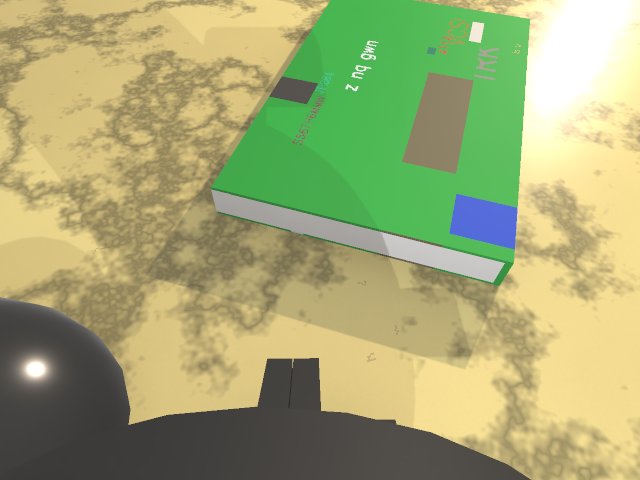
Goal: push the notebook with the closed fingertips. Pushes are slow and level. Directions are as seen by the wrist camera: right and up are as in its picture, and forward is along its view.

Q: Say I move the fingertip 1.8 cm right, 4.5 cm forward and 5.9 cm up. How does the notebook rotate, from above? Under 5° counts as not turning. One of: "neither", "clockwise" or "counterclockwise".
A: neither
